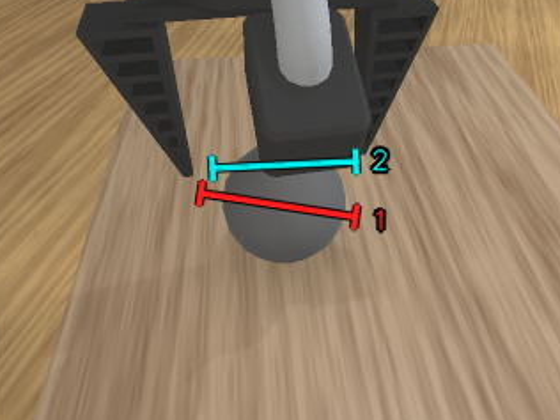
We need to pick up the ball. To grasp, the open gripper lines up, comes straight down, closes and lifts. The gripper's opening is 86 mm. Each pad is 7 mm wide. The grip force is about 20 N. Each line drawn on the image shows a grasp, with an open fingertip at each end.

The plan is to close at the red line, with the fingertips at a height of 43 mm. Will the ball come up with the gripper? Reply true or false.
true
